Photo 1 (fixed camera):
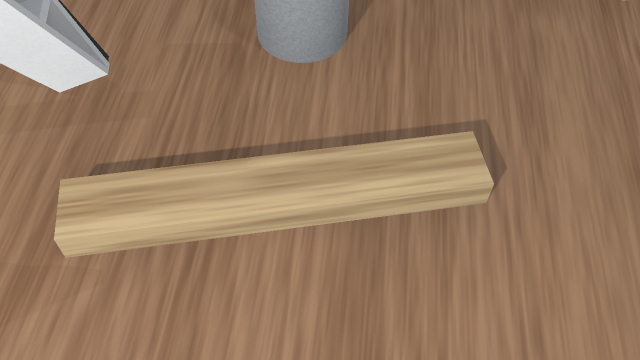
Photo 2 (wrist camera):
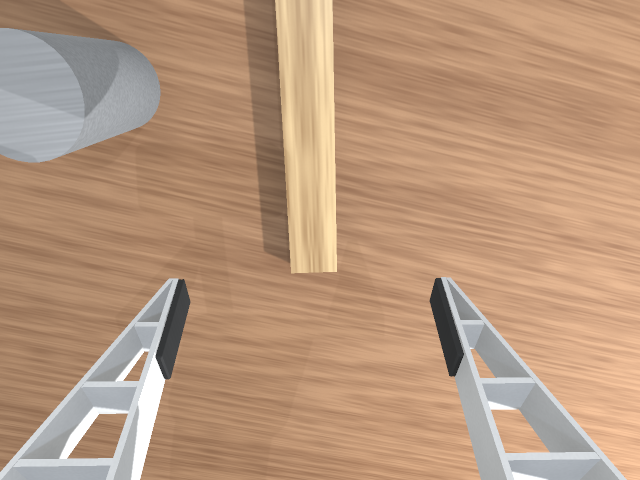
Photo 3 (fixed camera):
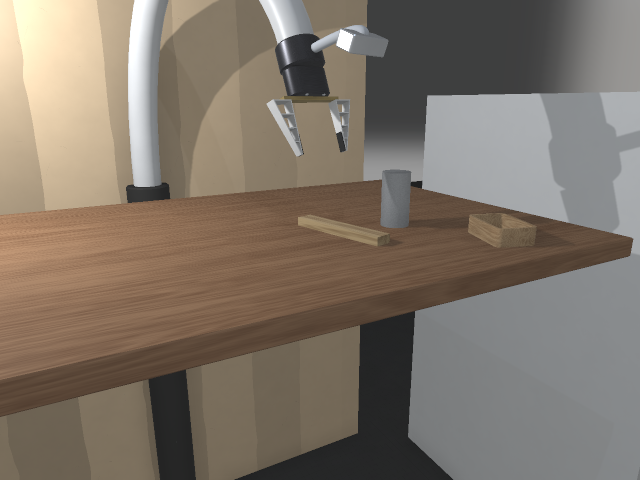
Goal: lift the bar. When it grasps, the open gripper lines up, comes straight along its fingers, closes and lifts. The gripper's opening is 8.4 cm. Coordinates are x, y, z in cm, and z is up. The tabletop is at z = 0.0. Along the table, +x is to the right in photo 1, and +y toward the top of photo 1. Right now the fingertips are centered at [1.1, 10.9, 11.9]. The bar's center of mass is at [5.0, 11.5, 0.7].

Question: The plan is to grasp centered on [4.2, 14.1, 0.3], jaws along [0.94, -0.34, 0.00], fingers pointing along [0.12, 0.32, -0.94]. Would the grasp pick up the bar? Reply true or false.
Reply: false
